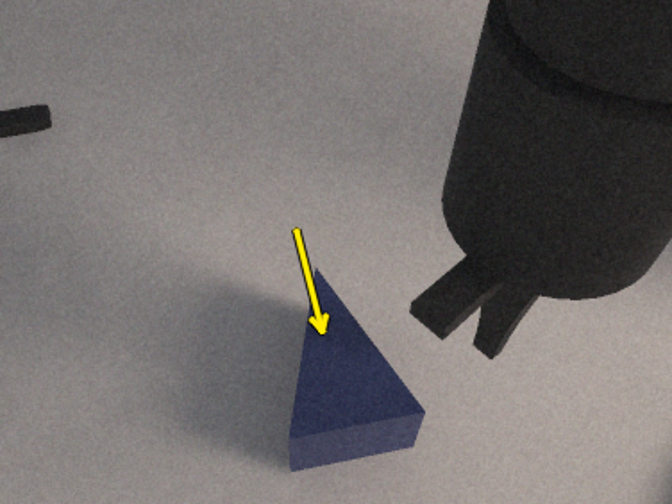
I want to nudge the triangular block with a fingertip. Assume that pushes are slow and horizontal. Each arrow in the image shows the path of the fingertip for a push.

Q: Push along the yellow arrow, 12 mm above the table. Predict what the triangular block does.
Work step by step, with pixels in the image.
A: The push goes from [296, 230] to [322, 331].
In the image, it goes mostly down.
The center of mass is at [340, 387]. Projected to the push's height, it's at [339, 393].
The push's line passes through the center of mass.
Pushing down, through the center of mass, slides it with almost no turn.
Answer: It slides along with almost no turn.
